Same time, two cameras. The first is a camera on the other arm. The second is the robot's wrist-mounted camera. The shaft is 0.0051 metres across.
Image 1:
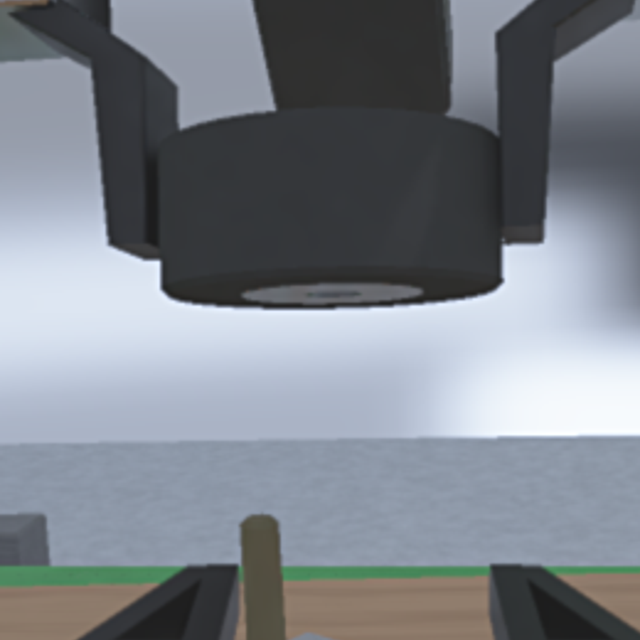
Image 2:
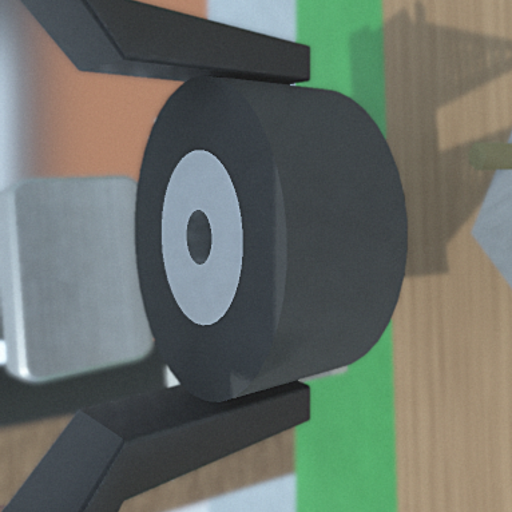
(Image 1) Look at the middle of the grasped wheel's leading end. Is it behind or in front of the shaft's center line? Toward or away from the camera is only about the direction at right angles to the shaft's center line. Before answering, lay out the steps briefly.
Image 1: leading end at (332, 294), shaft at (258, 517)
Image 2: leading end at (320, 227), shaft at (473, 156)
Let g be the gap along the axis, d the offset away from image 1's camera, and s the offset to the right in image 1
s ≈ 10.9 mm
In image 1 it looks 26.6 mm out along the axis: 0.96 g + 0.27 d - 0.01 s = 26.6
In image 2 it looks 23.3 mm out along the axis: 0.82 g - 0.55 d - 0.12 s = 23.3
Solving: g = 28.5 mm, d = -2.3 mm
Answer: in front
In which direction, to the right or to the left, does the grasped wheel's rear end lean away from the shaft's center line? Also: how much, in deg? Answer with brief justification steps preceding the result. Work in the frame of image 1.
Leading end at (332, 294)
10 mm back along its center line: (331, 214)
If it were straight, that would be at (328, 213)
The difference has a component of 2.8 px to the right
At about 8.12 px/mm, that's 2.8 / 8.12 = 0.3 mm
Its rear end leans asin(0.3 / 10) = 2° that way, so its leading end points to the left
Answer: right, 2°
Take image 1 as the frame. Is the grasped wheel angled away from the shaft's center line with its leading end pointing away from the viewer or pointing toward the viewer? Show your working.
If it were straight, the grasped wheel would be seen about 84° from end-on
It's seen about 96° from end-on
Its rear end leans 96 - 84 = 12° away from the viewer, so its leading end points toward the viewer
Answer: toward
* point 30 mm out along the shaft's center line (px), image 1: (244, 284)
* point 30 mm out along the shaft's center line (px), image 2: (309, 154)
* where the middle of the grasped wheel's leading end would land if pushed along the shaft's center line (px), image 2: (473, 217)
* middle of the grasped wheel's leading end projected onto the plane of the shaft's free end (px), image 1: (344, 516)
